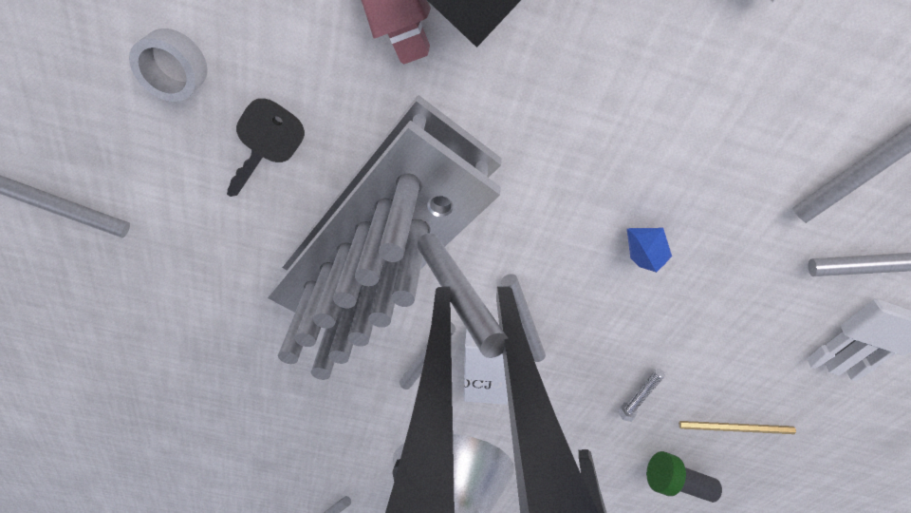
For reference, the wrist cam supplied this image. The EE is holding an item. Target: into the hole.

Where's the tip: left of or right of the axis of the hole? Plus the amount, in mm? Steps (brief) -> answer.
Tip at (428, 243), hole at (440, 206)
Gap along the axis ≈ 22.2 mm
Pushed straight in, it lands at (435, 206)
Its miss has a component of 5.1 px left
Scale that way ≈ 2.62 px/mm
Offset = 5.1 / 2.62 = 1.9 mm
=> Left, 1.9 mm
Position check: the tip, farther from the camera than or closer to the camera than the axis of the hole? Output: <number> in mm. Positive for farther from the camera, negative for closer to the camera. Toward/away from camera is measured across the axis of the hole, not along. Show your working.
Tip at (428, 243), hole at (440, 206)
Gap along the axis ≈ 22.2 mm
Pushed straight in, it lands at (435, 206)
Its miss has a component of 0.9 px farther from the camera
Scale that way ≈ 2.11 px/mm
Offset = 0.9 / 2.11 = 0.4 mm
=> 0.4
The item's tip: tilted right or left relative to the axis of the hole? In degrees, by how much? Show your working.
Tip at (428, 243)
50 mm back along its center line: (481, 325)
If it were straight, that would be at (407, 356)
The difference has a component of 66.6 px right
At about 3.58 px/mm, that's 66.6 / 3.58 = 18.6 mm
Its back end leans asin(18.6 / 50) = 22° that way, so its tip points left
=> Left, 22°
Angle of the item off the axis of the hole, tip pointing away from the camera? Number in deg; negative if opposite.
16
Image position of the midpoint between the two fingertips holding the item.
(473, 292)
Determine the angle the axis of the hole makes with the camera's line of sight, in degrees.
37°
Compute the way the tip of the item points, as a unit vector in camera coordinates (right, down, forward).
[-0.34, -0.47, 0.82]
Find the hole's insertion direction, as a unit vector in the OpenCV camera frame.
[0.08, -0.66, 0.75]
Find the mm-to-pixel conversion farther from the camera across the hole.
2.1
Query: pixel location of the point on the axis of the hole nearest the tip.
(433, 243)
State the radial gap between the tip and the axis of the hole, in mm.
2.0 mm
